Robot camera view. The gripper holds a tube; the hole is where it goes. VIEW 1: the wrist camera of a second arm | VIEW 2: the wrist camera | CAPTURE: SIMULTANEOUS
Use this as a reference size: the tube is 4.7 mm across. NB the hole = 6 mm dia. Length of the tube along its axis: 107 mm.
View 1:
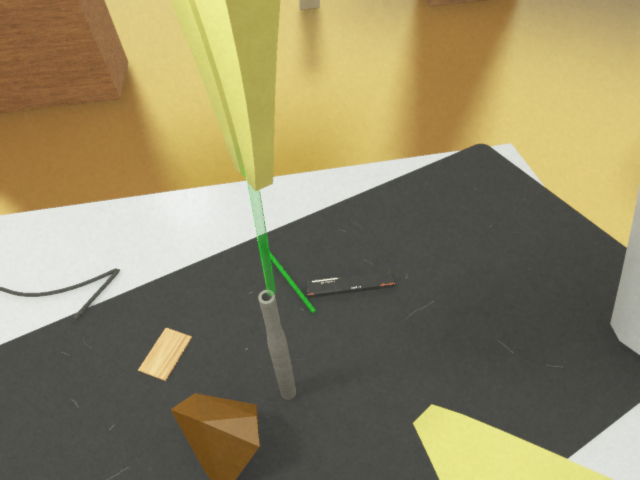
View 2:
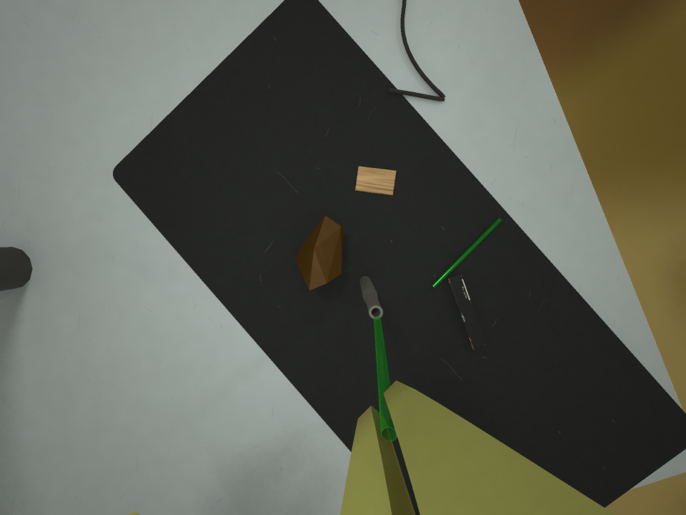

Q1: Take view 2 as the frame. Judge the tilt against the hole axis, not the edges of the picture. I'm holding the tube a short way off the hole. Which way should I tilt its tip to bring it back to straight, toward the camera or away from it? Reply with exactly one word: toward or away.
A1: away

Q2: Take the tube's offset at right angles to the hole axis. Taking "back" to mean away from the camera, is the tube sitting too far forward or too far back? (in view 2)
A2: too far back

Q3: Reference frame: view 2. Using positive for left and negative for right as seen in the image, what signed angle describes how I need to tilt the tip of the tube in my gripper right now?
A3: 4°

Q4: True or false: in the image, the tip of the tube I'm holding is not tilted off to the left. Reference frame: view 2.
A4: True
